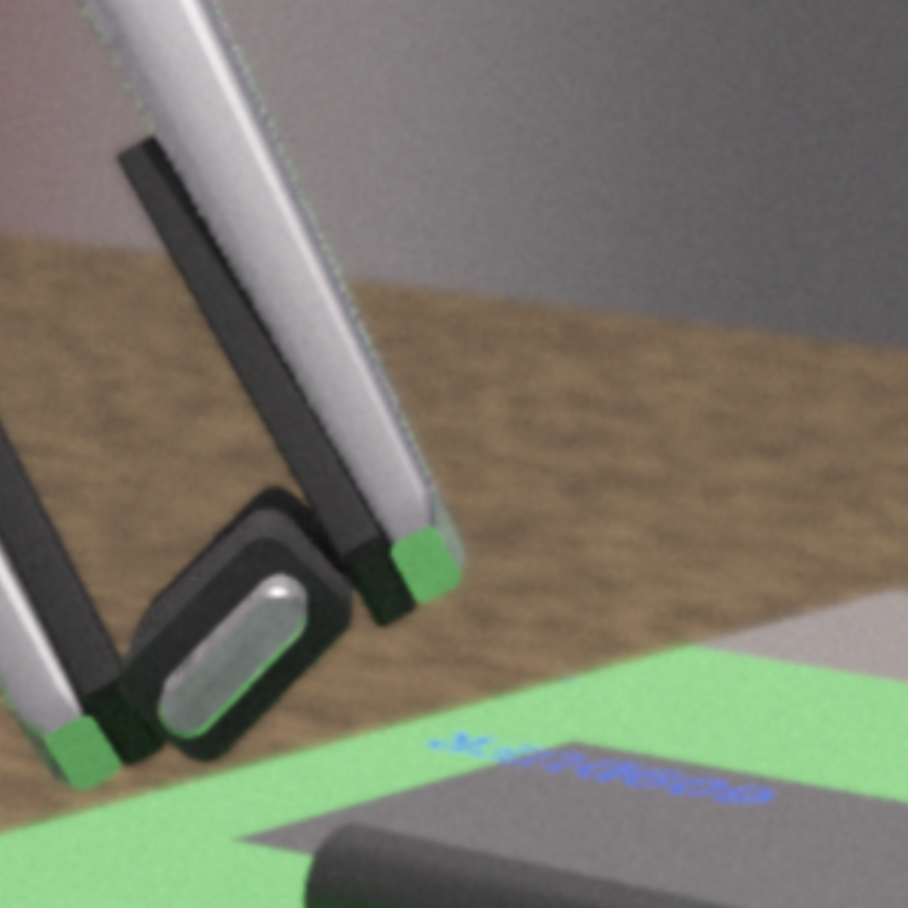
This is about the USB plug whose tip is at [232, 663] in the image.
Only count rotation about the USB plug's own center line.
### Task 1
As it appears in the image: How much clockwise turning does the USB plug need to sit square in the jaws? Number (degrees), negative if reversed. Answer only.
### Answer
17.0
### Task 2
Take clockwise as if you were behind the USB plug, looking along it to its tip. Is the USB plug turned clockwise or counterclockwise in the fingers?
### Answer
Clockwise
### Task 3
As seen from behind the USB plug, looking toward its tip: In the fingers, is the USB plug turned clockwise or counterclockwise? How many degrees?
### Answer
Clockwise, 17.0°
